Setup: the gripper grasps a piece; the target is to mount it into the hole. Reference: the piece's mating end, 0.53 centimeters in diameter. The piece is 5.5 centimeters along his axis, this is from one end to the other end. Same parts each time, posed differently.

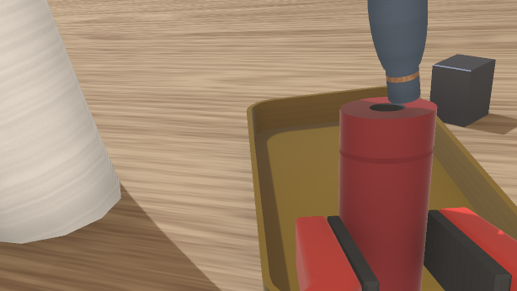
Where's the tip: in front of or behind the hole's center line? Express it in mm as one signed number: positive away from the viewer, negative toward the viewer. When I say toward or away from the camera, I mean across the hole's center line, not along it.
-2.2

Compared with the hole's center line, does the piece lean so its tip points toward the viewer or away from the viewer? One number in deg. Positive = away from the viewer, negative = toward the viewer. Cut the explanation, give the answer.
9

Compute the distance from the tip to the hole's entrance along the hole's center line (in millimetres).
2.1 mm

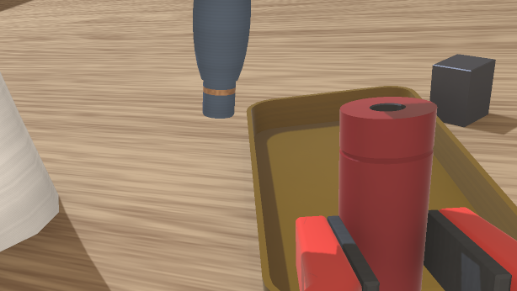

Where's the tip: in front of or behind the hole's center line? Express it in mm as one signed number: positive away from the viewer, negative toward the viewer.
-11.3

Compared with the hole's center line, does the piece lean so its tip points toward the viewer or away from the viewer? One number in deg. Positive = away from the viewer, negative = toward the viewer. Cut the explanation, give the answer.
1

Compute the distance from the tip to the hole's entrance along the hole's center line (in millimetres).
2.9 mm

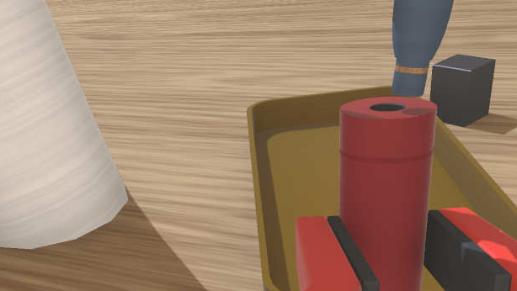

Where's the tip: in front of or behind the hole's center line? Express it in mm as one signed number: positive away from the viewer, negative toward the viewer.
-2.4

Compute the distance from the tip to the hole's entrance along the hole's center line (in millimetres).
2.8 mm

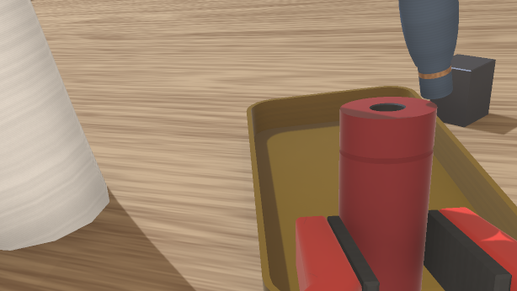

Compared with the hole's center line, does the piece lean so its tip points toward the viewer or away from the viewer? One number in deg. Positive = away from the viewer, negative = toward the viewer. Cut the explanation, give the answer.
11

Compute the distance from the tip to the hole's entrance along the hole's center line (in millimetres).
1.9 mm

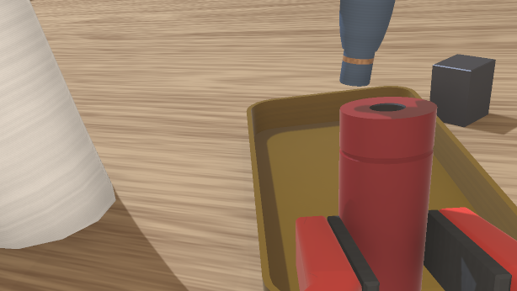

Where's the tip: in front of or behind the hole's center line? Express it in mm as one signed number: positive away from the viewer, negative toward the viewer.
0.9

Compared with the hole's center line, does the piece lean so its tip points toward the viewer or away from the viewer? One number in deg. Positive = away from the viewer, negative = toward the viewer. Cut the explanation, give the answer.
2

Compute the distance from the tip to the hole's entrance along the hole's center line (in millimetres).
4.3 mm
